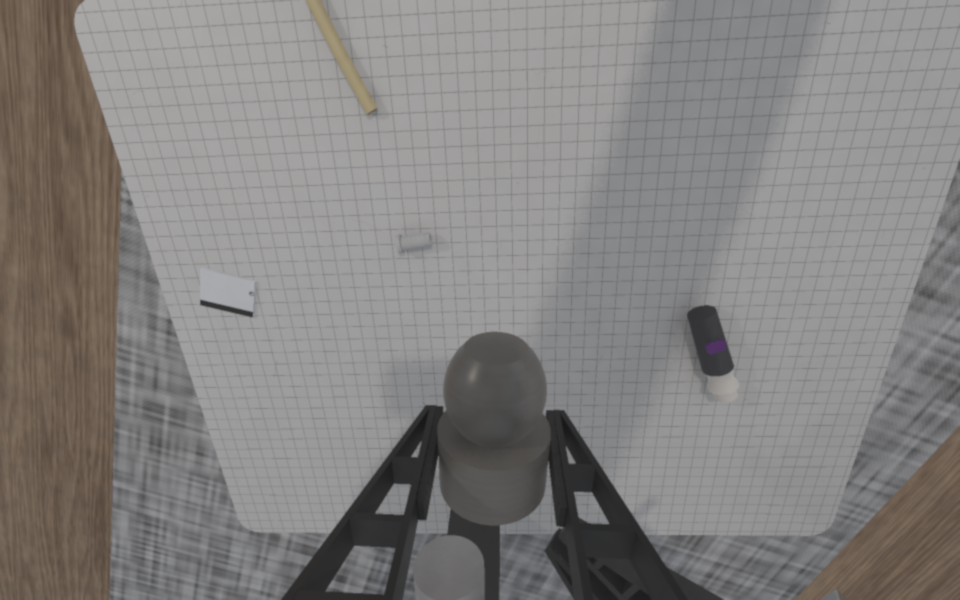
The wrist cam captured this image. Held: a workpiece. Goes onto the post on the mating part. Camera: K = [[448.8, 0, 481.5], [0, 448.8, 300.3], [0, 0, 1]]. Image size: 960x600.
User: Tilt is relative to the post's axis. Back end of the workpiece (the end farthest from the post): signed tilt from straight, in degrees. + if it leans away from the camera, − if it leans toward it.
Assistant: -3°
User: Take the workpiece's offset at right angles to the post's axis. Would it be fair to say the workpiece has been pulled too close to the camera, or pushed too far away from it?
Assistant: pushed
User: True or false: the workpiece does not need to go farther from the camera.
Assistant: True
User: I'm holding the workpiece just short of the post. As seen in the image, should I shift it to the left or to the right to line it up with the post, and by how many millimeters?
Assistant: To the left, 15 mm
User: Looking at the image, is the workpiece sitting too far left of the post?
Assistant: No
